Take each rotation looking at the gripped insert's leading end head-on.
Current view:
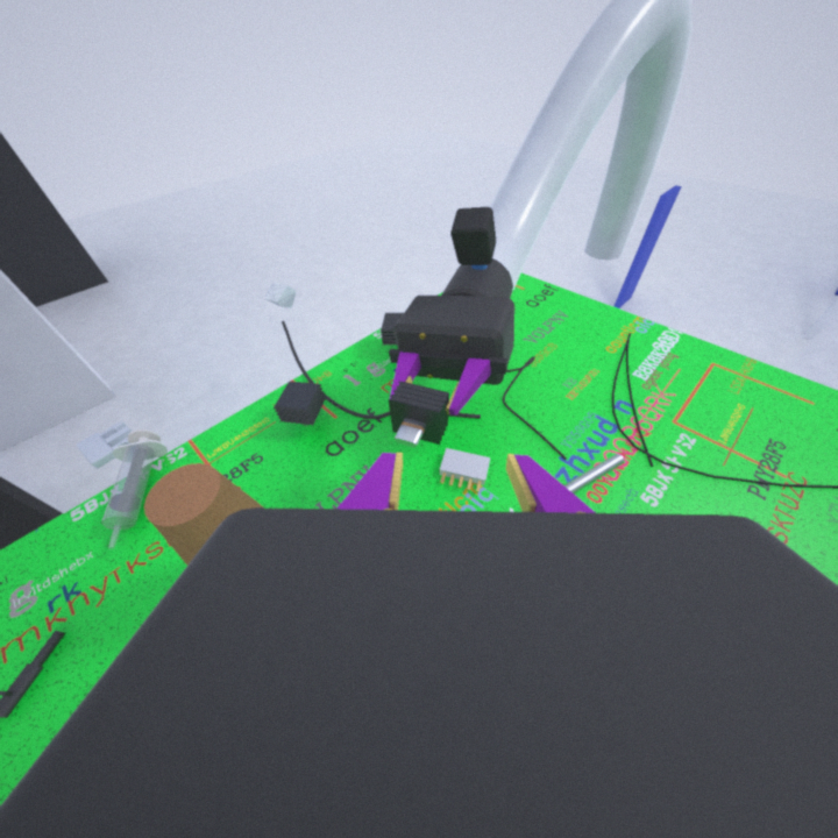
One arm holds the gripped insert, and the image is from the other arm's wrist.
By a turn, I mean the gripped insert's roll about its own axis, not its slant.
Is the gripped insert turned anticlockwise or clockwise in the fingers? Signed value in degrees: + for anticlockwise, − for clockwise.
-8
